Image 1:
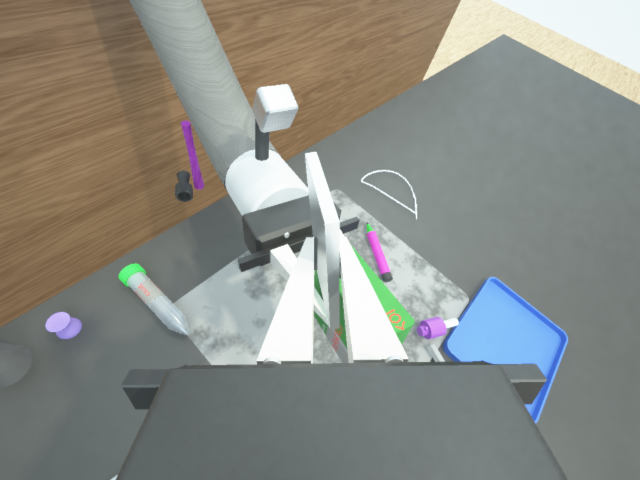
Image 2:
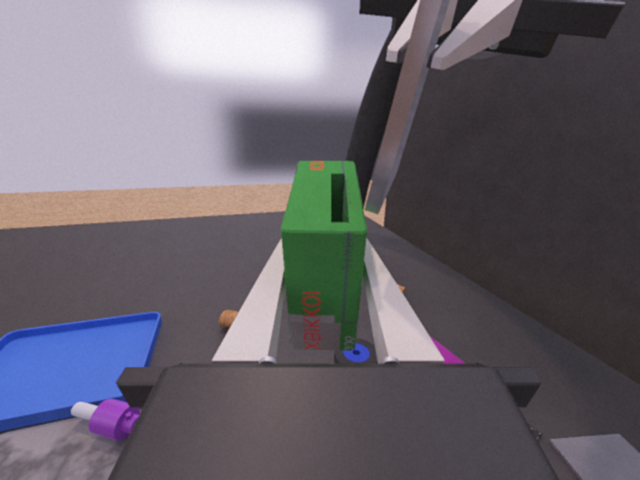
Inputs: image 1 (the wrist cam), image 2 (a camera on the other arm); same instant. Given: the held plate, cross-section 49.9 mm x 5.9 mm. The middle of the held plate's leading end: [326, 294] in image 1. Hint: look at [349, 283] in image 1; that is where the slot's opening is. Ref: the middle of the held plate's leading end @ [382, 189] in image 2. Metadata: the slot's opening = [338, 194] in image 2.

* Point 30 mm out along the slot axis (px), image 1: [356, 255]
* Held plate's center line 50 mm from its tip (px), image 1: [323, 247]
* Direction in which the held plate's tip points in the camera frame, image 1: [0.05, 0.67, 0.74]
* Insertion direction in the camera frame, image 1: [-0.08, 0.72, 0.69]
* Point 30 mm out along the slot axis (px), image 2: [341, 127]
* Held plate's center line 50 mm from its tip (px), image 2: [417, 69]
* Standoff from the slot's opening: 1.5 mm
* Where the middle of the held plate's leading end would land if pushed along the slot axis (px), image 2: [382, 192]
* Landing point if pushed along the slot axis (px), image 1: [326, 296]
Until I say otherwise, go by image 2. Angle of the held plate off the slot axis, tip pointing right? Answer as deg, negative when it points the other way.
-8
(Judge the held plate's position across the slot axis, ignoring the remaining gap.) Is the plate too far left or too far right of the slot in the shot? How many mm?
Right, 19.8 mm
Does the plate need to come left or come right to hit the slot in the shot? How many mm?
Left, 19.8 mm
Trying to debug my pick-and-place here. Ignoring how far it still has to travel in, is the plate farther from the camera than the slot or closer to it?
Farther
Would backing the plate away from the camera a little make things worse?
Yes
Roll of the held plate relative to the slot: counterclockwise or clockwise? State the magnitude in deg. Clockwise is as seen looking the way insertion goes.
Clockwise, 19°
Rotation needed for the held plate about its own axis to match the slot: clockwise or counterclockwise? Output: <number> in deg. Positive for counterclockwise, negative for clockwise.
19
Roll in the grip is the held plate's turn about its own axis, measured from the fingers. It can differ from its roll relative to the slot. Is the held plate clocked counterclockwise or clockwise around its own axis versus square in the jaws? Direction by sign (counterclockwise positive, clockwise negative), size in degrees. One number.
10
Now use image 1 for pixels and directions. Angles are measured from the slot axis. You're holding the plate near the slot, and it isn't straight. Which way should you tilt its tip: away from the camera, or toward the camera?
toward
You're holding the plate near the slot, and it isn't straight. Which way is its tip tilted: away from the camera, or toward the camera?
away
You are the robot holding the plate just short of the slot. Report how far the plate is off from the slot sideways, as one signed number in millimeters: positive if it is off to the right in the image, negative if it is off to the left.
-13.7 mm
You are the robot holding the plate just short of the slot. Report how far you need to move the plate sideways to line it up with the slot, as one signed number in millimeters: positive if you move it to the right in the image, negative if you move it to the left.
+13.7 mm
